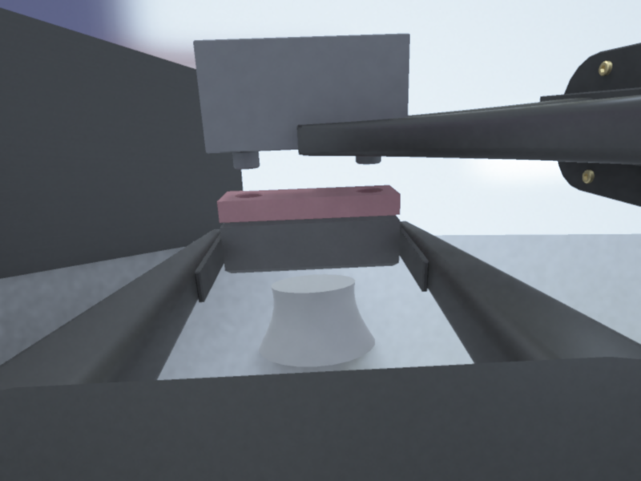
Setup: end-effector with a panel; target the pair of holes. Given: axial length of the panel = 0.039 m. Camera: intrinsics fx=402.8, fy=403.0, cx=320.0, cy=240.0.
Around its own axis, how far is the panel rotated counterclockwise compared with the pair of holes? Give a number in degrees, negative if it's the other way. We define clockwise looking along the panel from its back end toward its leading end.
0.0

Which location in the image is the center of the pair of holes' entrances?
(309, 192)

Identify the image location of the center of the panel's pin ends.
(307, 165)

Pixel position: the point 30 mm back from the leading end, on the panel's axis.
(303, 71)

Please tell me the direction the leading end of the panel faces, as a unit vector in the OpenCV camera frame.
[0.04, 0.95, 0.29]

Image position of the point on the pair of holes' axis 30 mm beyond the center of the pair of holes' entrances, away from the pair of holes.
(305, 101)

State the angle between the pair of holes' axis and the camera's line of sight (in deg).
79.7 deg

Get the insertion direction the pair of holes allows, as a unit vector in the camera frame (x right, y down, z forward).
[0.04, 0.95, 0.29]

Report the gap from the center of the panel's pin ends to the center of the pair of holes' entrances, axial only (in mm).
9.3 mm

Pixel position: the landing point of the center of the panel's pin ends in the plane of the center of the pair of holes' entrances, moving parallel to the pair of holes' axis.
(309, 192)
